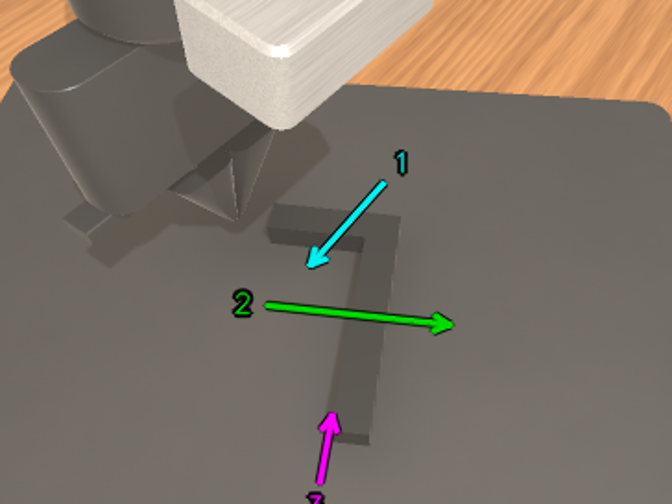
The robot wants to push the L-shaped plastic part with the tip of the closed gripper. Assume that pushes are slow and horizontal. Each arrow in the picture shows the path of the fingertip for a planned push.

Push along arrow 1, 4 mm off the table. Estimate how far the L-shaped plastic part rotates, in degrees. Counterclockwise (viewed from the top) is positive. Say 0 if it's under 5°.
21
